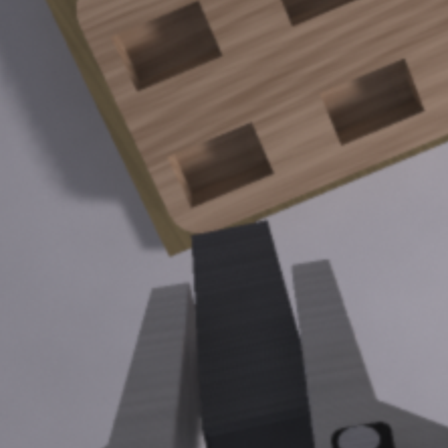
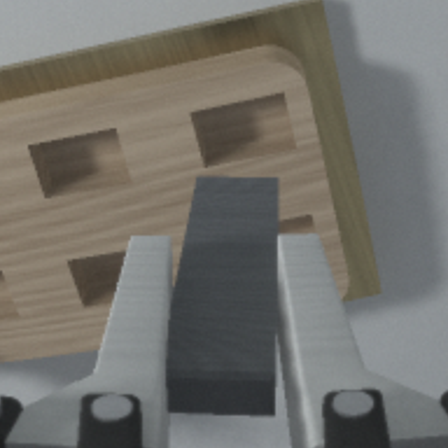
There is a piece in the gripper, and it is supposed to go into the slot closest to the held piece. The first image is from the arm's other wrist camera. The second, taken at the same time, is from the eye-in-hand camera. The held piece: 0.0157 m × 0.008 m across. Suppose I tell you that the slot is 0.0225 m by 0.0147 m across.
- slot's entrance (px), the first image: x=221, y=165
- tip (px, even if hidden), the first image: x=232, y=243
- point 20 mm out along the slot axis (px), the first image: x=222, y=197
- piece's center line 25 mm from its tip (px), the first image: x=242, y=305
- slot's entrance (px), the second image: x=243, y=130
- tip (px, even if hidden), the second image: x=238, y=193
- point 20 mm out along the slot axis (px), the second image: x=244, y=166
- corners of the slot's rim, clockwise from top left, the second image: x=189, y=112, x=283, y=92, x=296, y=148, x=204, y=168
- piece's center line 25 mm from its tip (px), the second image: x=231, y=259
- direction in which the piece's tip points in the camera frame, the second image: [0.04, -0.25, 0.97]
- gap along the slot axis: 38.1 mm
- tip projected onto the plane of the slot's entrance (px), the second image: x=238, y=121
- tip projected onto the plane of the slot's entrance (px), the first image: x=227, y=174
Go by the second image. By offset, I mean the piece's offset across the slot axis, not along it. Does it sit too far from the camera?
No.
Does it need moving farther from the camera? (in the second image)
Yes.
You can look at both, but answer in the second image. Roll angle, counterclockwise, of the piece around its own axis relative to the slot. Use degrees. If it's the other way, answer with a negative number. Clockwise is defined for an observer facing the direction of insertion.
-13
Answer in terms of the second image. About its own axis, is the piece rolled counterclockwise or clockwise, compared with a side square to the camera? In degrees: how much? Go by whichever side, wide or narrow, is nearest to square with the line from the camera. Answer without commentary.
5 degrees counterclockwise
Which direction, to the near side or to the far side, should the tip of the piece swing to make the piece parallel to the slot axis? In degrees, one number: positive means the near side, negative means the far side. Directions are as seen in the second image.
-1
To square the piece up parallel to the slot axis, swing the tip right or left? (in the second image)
left
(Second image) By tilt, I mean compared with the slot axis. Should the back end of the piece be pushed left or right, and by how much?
Right, 3°
